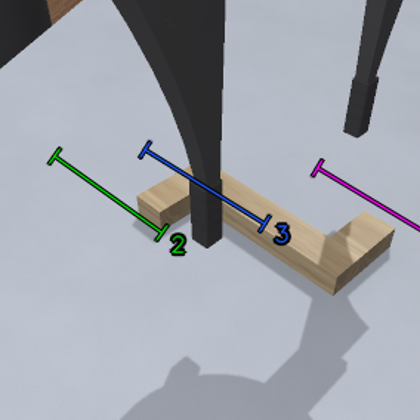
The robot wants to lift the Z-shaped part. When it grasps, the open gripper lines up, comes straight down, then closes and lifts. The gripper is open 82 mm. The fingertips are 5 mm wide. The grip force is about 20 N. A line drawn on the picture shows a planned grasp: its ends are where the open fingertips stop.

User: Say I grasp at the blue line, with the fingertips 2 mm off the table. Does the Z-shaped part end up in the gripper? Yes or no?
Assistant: No
